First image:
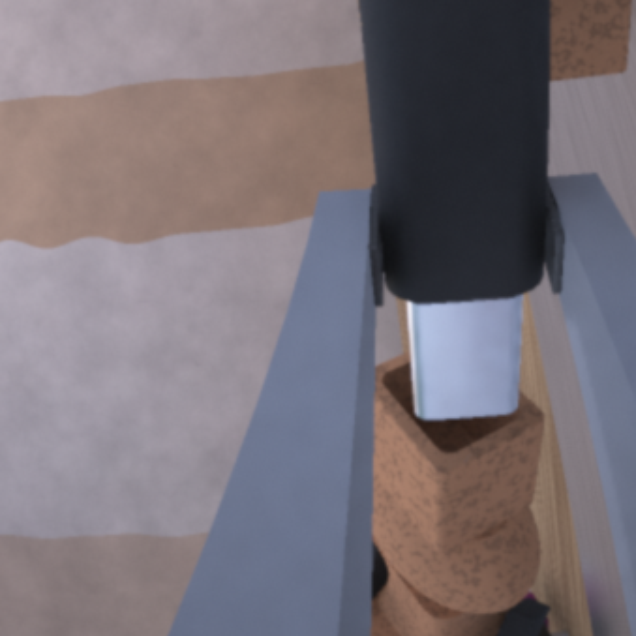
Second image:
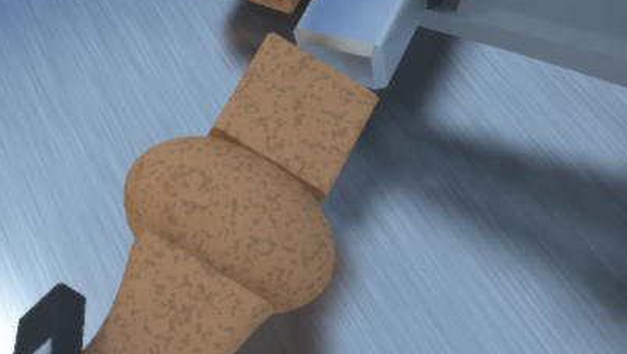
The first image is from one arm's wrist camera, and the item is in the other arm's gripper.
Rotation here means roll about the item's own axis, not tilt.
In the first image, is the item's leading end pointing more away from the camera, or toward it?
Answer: Toward
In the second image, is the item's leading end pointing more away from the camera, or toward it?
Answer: Away
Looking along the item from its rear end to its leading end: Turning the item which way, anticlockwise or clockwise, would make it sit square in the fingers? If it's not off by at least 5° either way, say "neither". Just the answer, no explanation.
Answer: Clockwise
